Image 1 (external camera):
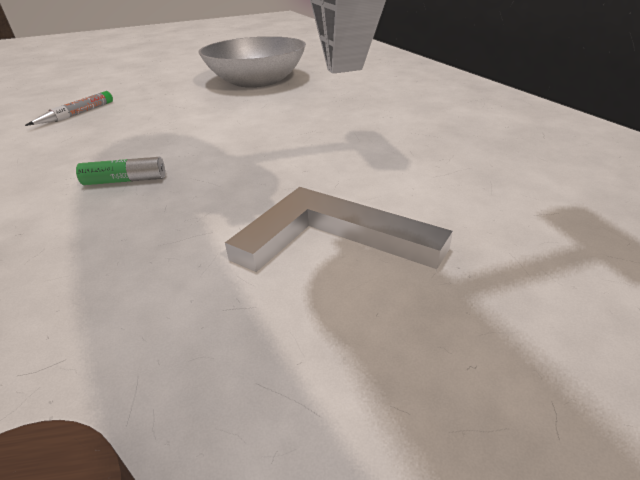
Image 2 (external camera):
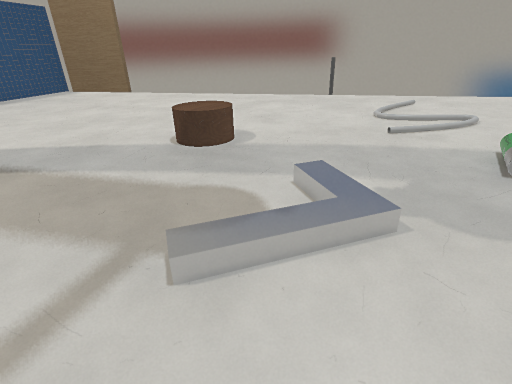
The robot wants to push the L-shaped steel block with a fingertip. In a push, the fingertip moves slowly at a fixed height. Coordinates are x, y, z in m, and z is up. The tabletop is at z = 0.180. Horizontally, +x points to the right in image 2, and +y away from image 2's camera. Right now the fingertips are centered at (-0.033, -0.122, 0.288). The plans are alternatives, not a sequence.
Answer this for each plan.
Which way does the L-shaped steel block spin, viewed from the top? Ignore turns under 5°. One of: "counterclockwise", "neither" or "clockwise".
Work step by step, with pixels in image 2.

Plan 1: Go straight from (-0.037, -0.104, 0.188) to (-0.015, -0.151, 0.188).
Center of mass: (303, 213)
Path: (254, 190) to (300, 232)
Looking along the push, its line passes 0.013 m right of the center of mass.
Pushing on the right turns it counterclockwise.
Answer: counterclockwise

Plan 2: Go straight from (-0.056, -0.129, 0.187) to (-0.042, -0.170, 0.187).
Center of mass: (303, 213)
Path: (218, 215) to (240, 264)
Looking along the push, its line passes 0.043 m right of the center of mass.
Pushing on the right turns it counterclockwise.
Answer: counterclockwise
